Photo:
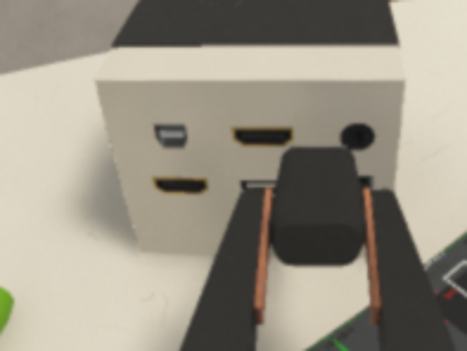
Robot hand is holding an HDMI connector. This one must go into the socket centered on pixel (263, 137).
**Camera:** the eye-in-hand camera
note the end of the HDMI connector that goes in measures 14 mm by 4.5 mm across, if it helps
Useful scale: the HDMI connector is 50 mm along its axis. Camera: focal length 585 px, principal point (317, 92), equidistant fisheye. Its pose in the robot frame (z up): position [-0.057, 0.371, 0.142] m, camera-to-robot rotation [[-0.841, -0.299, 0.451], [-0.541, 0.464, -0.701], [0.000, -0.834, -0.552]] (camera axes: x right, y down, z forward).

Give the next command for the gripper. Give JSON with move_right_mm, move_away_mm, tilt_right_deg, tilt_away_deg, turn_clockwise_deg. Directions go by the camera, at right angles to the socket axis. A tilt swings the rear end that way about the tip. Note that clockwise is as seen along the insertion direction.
{"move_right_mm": -14.1, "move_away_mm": 1.6, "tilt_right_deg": 2, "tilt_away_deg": 22, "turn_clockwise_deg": 0}
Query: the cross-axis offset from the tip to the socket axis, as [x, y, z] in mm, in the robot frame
[11.9, 7.7, -0.5]
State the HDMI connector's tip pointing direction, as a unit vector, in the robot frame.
[0.50, -0.78, -0.38]
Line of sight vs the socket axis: 38°
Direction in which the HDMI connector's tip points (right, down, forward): [0.00, -0.20, 0.98]
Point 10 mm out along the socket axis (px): (259, 162)
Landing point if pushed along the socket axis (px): (318, 135)
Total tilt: 22°
